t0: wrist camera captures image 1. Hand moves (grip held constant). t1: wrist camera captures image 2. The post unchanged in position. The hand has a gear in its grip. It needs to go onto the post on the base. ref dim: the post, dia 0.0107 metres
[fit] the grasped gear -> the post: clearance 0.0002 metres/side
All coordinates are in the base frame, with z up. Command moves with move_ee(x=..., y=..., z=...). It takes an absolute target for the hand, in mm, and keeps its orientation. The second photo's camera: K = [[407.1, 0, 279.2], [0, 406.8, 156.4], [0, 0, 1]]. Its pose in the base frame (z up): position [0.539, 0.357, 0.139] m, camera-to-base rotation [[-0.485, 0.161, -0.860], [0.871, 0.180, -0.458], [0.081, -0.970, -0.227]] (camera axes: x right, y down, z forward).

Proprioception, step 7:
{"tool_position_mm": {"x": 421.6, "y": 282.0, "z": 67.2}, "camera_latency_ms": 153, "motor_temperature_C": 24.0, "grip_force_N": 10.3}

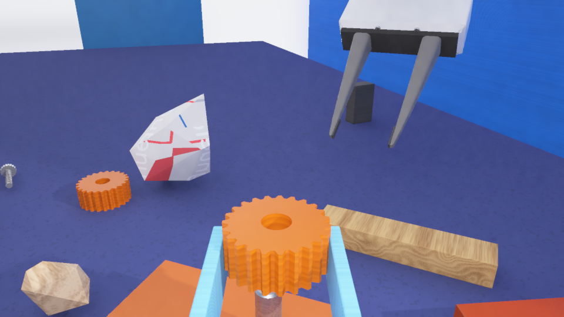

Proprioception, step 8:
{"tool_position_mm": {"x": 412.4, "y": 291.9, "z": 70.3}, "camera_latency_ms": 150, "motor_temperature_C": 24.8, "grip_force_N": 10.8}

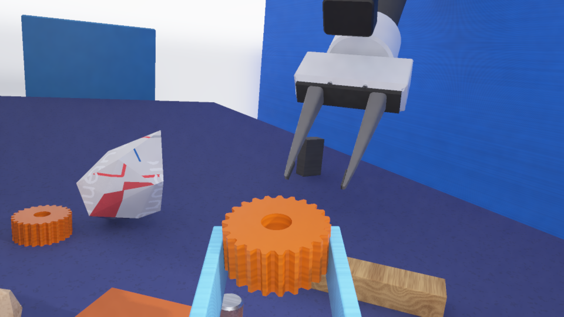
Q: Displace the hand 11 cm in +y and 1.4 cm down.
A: move_ee(x=412.4, y=401.9, z=56.3)

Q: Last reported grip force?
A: 10.8 N

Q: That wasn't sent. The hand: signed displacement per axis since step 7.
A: {"x": -9.2, "y": 9.9, "z": 3.1}
